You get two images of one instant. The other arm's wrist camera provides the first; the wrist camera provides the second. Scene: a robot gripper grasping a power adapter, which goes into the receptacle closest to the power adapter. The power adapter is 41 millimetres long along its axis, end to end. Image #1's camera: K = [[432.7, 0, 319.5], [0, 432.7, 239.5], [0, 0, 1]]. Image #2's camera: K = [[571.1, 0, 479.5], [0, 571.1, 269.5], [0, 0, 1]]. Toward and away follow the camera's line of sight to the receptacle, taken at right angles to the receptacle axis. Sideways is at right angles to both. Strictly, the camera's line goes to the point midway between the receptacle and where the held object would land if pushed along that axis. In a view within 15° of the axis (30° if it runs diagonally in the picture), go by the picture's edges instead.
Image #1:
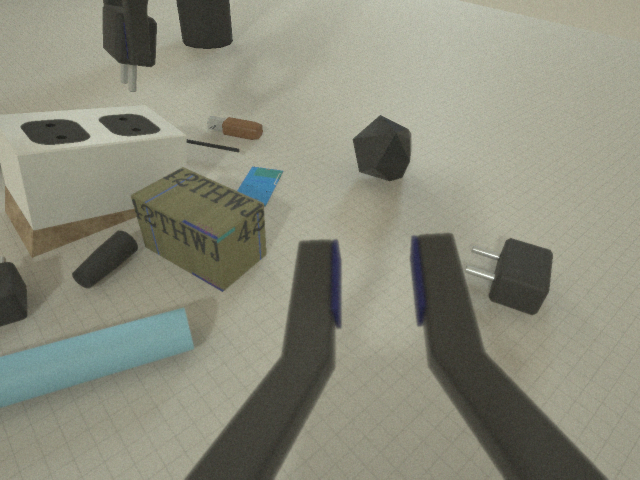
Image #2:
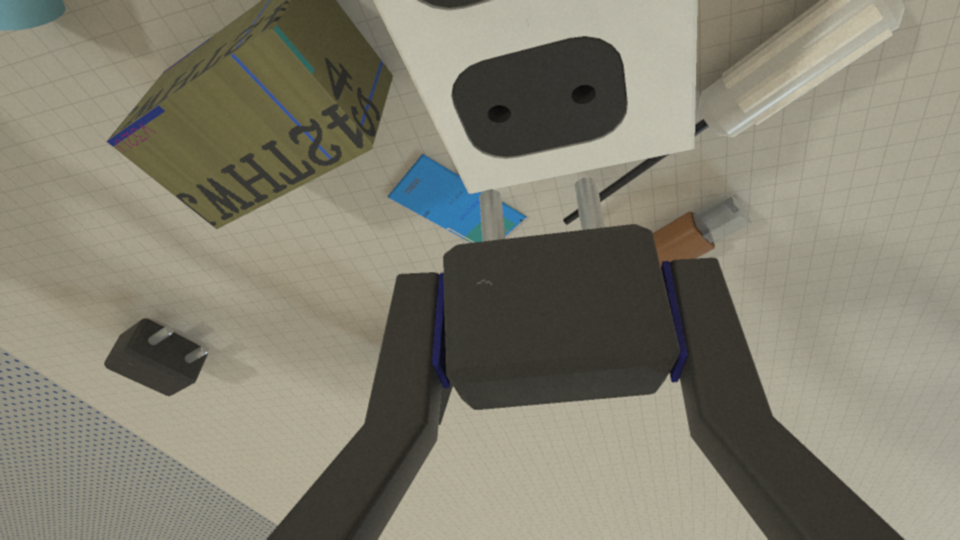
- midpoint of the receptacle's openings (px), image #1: (129, 124)
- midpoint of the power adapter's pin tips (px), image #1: (128, 87)
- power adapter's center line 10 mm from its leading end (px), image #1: (128, 69)
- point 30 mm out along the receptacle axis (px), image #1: (126, 75)
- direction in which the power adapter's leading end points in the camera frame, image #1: [-0.22, 0.86, 0.46]
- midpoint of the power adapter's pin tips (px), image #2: (537, 188)
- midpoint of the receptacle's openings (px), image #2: (540, 104)
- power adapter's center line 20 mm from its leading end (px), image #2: (548, 277)
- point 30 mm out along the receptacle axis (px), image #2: (550, 211)
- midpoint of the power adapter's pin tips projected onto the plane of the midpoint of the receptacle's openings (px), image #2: (531, 105)
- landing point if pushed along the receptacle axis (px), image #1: (130, 125)
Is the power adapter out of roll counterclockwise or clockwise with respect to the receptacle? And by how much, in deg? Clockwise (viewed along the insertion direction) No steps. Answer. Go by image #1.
9 degrees clockwise
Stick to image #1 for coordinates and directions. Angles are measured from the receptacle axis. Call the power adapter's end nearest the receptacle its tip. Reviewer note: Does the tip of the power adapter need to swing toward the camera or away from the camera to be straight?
The tip needs to swing 3° away from the camera.
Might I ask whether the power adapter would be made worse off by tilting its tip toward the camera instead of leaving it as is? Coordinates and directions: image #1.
Yes
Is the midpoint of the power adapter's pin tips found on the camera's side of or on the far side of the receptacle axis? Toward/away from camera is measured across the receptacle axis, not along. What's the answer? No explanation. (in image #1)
camera's side
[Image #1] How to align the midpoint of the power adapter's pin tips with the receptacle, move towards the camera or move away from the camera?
away
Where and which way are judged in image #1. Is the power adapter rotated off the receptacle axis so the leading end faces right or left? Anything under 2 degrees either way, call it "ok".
left
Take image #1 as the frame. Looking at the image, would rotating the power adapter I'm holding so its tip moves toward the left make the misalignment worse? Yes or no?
Yes
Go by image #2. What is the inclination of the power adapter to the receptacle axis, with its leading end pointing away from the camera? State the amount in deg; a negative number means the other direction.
-5
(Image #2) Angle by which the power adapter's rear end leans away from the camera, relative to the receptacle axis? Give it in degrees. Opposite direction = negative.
5
